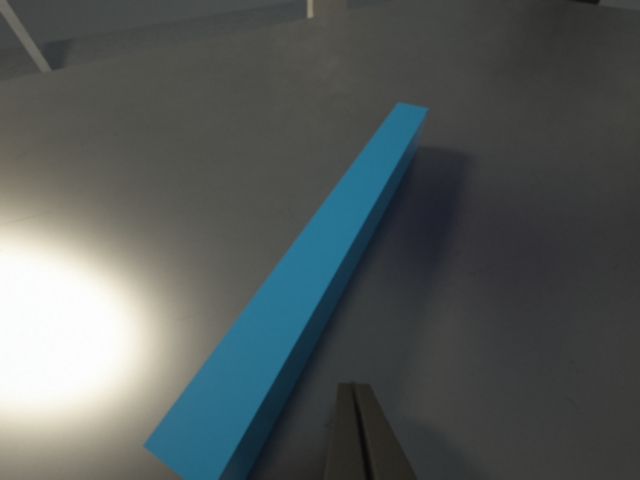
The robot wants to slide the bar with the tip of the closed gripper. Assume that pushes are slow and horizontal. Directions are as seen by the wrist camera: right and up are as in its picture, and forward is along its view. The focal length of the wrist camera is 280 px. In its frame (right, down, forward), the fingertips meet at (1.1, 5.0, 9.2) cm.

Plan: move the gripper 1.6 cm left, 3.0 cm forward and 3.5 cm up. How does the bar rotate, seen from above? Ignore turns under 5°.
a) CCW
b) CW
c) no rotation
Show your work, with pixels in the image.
The push goes from (352, 393) to (308, 275).
In the image, it goes mostly up.
The center of mass is at (349, 222).
The push's line passes left of the center of mass.
Pushing up, left of the center of mass, turns it clockwise.
Answer: b

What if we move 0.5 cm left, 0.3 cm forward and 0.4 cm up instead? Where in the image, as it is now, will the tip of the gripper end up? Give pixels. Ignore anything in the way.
(337, 376)

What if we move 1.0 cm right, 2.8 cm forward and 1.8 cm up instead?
(368, 315)
